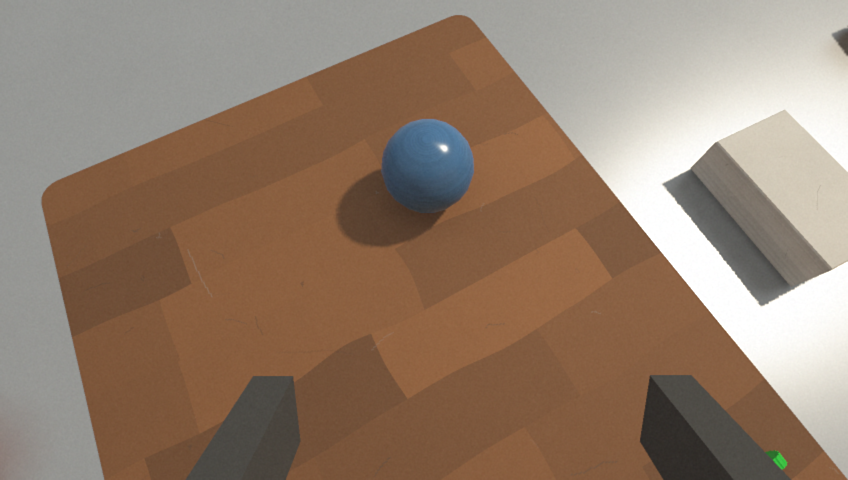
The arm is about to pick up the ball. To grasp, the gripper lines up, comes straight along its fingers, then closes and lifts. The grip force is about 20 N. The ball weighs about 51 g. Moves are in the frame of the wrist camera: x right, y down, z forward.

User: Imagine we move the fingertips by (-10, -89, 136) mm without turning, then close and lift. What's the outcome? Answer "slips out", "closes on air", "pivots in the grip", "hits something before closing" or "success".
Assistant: success

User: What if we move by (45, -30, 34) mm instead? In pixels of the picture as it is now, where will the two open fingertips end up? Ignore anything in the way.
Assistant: (450, 287) and (723, 286)
